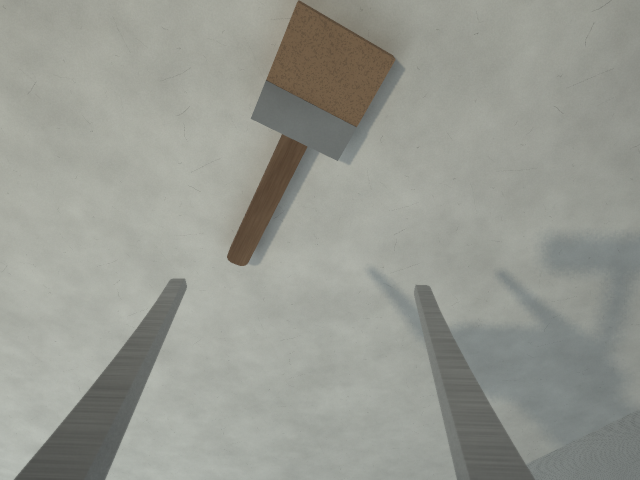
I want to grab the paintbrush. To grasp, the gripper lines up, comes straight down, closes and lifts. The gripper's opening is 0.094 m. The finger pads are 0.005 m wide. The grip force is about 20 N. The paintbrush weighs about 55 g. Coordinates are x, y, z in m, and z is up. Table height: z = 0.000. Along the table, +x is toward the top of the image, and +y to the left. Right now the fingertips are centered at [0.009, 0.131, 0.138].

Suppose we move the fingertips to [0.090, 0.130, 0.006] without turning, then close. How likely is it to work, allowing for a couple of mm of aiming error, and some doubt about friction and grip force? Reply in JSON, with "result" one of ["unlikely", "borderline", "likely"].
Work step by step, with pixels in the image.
Open fingertips: [231, 20] and [397, 23]
Their height above the table: 0.006 m
Way in: clear.
The fingers overlap it by 0.006 m from their tips.
They only catch its edge, so the first finger pushes it aside.
Answer: {"result": "unlikely"}
